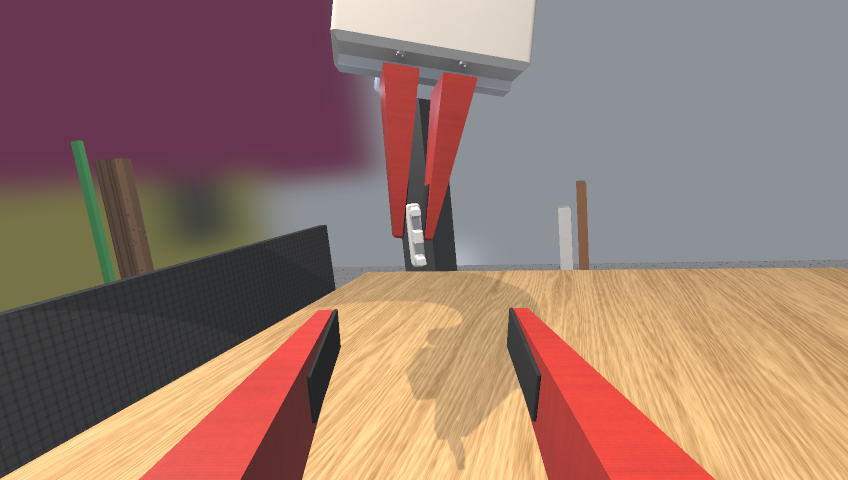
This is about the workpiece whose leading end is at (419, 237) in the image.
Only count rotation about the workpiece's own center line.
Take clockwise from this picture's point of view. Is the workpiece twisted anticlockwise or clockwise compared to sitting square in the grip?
Anticlockwise

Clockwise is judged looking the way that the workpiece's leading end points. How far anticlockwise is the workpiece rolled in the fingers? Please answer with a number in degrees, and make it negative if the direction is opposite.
-12

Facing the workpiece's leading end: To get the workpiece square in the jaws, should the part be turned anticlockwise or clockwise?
Clockwise
